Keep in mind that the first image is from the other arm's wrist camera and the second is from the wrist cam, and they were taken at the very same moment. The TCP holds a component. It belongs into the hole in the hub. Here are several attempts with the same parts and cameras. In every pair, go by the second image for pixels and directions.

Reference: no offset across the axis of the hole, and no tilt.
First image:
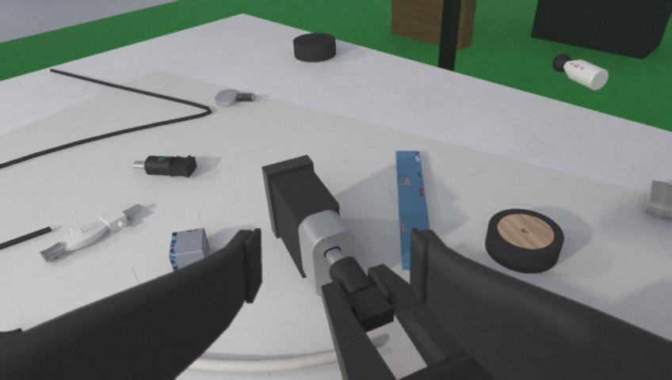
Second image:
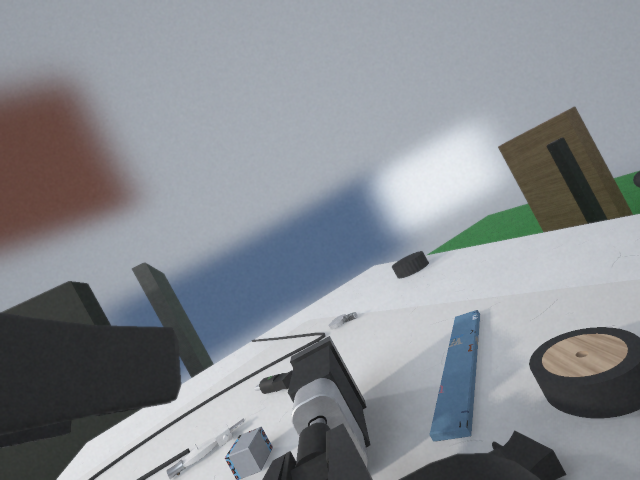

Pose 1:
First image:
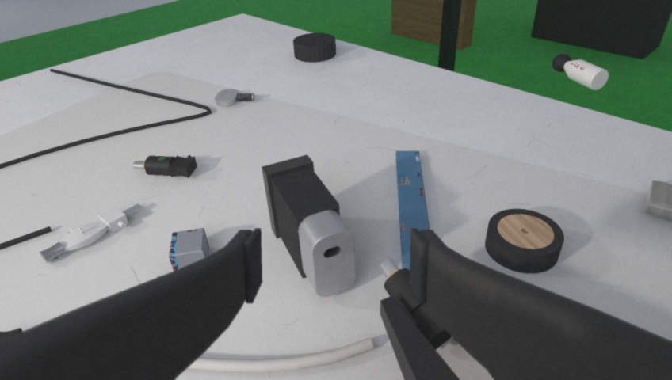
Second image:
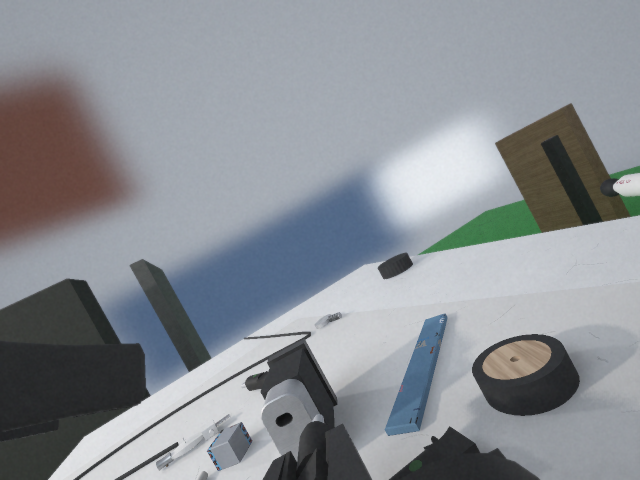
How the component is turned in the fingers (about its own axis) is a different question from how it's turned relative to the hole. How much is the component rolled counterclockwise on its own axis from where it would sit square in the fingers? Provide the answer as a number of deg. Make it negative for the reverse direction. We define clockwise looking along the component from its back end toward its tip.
31

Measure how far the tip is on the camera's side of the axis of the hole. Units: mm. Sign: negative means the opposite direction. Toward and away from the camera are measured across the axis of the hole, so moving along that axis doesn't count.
11

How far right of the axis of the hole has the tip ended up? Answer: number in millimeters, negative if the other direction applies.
15

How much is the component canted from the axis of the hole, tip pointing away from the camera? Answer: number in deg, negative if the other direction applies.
-2

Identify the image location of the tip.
(317, 421)

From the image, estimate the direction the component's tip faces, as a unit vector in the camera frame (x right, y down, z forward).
[0.00, -0.07, 1.00]
